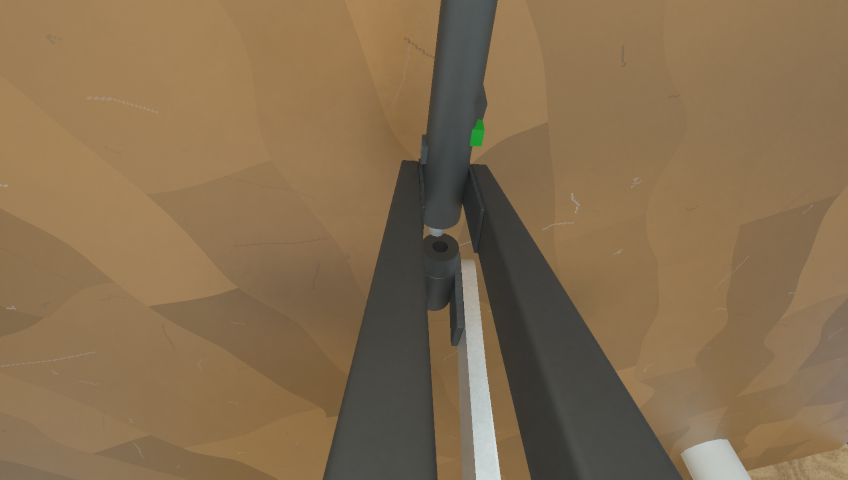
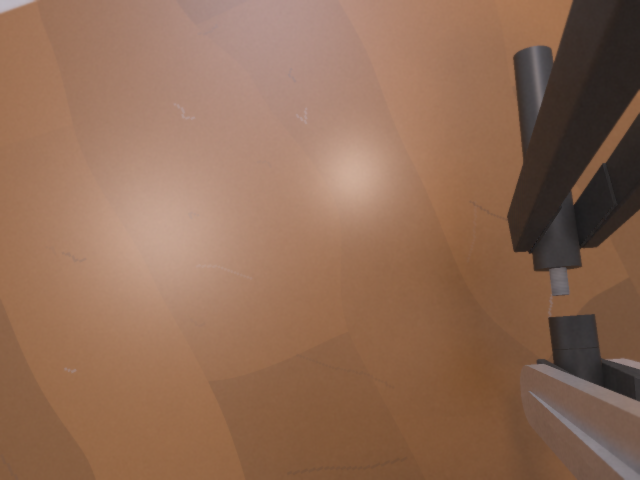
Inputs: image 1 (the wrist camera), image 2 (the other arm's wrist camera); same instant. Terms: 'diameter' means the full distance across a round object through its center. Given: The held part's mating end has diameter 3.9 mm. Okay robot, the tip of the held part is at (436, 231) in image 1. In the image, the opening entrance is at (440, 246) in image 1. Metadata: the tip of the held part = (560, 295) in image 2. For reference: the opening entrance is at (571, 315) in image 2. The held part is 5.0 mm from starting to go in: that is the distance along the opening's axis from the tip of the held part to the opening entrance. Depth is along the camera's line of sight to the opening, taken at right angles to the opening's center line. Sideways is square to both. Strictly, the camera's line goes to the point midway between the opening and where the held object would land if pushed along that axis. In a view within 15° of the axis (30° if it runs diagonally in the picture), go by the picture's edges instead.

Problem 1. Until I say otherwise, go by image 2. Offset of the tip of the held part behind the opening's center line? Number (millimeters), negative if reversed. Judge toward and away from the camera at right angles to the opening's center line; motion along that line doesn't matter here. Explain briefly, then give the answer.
Image 2: tip at (560, 295), opening at (571, 315)
Image 1: tip at (436, 231), opening at (440, 246)
Let g be the gap along the axis, d the offset away from image 2's camera, and s the offset to the right in image 2
s ≈ -1.7 mm
In image 2 it looks 5.0 mm out along the axis: 1.0 g = 5.0
In image 1 it looks 3.9 mm out along the axis: 0.66 g + 0.73 d - 0.15 s = 3.9
Solving: g = 5.0 mm, d = 0.5 mm
Answer: 0.5
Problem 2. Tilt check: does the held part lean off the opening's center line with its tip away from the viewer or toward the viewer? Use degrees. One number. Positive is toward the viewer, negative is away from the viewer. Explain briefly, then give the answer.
Tip at (560, 295)
50 mm back along its center line: (537, 96)
If it were straight, that would be at (535, 95)
The difference has a component of 1.0 px away from the viewer
At about 1.35 px/mm, that's 1.0 / 1.35 = 0.7 mm
Its tail end leans asin(0.7 / 50) = 1° that way, so its tip points toward the viewer
Answer: 1
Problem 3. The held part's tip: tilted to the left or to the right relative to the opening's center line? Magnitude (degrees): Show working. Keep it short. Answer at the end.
Tip at (560, 295)
50 mm back along its center line: (537, 96)
If it were straight, that would be at (535, 95)
The difference has a component of 1.9 px to the right
At about 4.28 px/mm, that's 1.9 / 4.28 = 0.4 mm
Its tail end leans asin(0.4 / 50) = 0° that way
Answer: 0°
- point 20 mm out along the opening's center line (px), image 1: (447, 191)
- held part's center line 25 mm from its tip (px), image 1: (447, 153)
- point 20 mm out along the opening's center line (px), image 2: (560, 231)
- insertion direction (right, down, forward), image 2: [0.07, 0.99, -0.15]
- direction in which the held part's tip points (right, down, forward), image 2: [0.05, 0.99, -0.16]
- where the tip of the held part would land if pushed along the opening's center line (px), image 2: (563, 316)
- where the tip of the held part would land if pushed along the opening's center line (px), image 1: (434, 243)
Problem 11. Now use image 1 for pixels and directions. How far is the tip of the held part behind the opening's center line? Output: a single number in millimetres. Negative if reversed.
0.8
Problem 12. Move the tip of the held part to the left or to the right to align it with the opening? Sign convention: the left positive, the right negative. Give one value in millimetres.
-1.5
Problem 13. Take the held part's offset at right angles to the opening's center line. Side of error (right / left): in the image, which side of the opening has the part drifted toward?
Left
